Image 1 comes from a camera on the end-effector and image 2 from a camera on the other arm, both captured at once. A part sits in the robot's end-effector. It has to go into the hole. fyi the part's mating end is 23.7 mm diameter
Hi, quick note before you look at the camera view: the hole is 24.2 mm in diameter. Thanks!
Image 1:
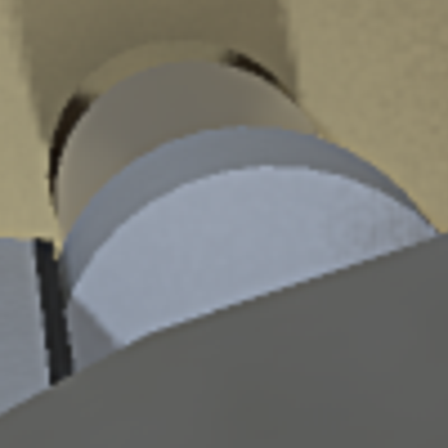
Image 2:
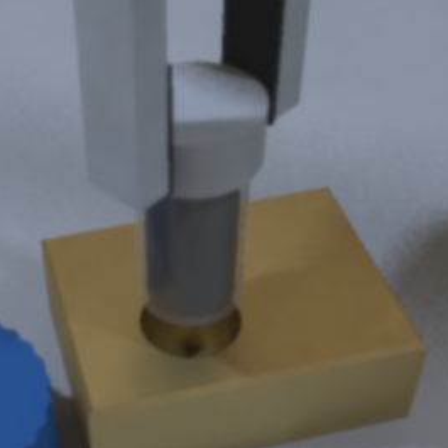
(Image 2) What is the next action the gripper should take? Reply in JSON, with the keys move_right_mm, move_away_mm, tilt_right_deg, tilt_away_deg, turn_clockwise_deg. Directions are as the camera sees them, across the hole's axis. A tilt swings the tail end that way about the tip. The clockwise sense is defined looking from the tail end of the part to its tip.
{"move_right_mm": 0.1, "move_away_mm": -0.1, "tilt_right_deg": 0, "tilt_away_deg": 0, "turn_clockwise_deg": 0}
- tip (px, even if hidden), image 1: (193, 195)
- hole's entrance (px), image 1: (182, 172)
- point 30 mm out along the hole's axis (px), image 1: (221, 261)
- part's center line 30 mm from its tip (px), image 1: (235, 292)
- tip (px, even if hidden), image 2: (190, 291)
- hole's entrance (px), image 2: (190, 320)
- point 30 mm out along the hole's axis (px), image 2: (192, 224)
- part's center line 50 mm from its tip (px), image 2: (193, 109)
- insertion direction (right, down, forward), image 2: [0.06, 0.69, 0.72]
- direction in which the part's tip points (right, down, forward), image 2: [0.06, 0.69, 0.72]
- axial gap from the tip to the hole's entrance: 9.3 mm
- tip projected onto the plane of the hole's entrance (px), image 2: (189, 319)
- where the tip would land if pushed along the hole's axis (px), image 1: (182, 170)
